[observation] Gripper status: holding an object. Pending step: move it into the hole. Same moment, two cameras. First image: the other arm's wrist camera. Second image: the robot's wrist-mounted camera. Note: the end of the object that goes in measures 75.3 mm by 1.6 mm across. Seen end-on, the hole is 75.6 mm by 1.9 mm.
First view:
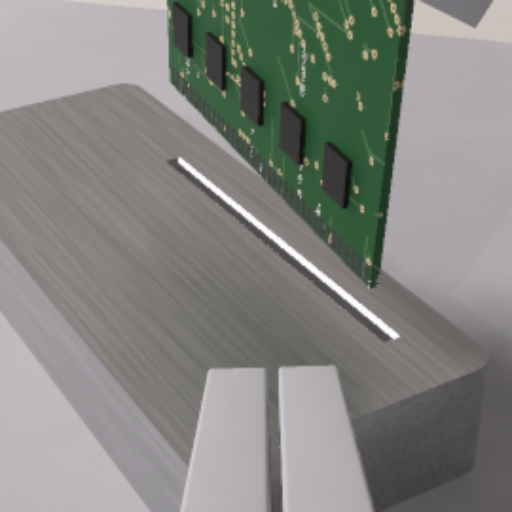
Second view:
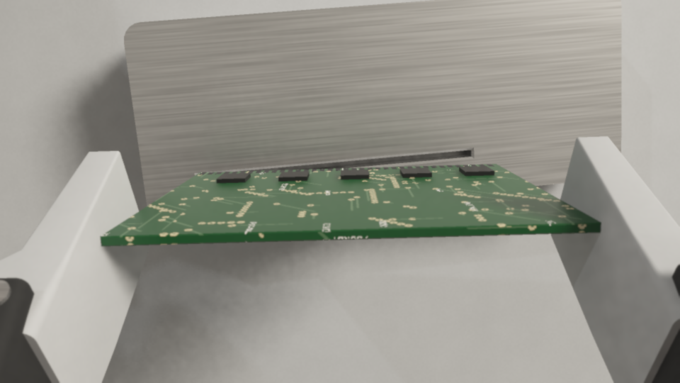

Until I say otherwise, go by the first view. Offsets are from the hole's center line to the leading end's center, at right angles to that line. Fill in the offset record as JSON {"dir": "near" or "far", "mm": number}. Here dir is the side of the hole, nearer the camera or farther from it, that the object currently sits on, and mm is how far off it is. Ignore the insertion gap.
{"dir": "far", "mm": 2}

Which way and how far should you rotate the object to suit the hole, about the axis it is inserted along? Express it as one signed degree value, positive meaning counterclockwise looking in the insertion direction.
+3°

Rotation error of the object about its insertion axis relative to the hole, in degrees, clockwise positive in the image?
+3

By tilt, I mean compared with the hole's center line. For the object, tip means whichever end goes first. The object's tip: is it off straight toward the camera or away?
Away, by 4°.

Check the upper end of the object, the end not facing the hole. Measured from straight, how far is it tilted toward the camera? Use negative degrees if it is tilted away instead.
4°

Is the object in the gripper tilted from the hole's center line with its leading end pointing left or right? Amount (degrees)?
Left, 3 deg

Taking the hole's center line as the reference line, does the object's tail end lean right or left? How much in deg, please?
Right, 3 deg

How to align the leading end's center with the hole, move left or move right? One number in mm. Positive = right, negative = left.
1
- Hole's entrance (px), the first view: (268, 237)
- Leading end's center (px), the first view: (261, 173)
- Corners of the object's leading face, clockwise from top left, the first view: (173, 86), (180, 85), (372, 281), (364, 284)
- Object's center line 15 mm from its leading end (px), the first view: (264, 92)
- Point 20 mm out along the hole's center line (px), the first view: (265, 132)
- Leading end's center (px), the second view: (347, 171)
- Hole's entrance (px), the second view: (336, 165)
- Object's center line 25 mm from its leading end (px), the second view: (348, 188)
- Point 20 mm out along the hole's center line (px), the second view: (343, 176)
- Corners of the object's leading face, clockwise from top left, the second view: (206, 172), (489, 163), (489, 170), (206, 178)
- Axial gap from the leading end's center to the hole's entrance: 12 mm
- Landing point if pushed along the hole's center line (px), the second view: (343, 165)
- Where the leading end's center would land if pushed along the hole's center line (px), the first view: (262, 233)

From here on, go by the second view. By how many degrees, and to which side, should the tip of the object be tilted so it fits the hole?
5° to the left

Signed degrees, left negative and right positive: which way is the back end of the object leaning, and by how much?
-5°

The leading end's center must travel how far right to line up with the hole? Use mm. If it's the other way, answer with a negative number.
-2

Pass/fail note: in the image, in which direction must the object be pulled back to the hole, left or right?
Left
